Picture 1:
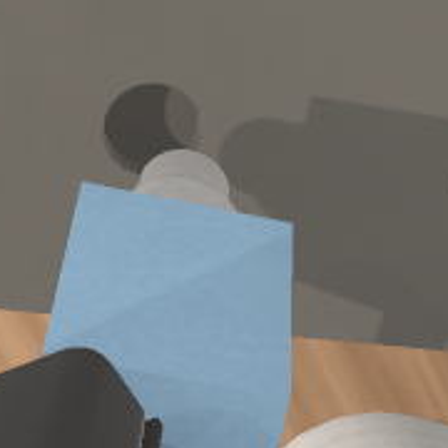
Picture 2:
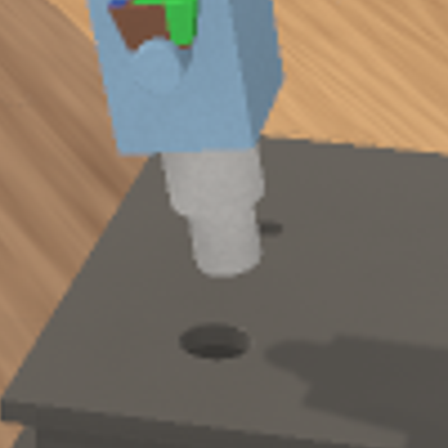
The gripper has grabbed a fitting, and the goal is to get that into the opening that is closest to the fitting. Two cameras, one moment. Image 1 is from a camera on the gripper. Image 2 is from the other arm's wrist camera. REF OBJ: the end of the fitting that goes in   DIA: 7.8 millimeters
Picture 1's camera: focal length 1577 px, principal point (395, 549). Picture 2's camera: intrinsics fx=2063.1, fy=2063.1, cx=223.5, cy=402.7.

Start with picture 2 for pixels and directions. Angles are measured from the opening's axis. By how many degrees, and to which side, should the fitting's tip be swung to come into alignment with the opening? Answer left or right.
10 degrees, left
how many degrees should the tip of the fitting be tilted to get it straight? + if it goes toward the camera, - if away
+2°
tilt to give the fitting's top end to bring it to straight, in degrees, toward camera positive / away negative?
-2°
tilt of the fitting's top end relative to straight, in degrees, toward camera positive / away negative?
+2°
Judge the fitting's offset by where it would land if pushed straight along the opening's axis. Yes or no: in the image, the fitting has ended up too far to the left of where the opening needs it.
No
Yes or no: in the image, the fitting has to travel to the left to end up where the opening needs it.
Yes
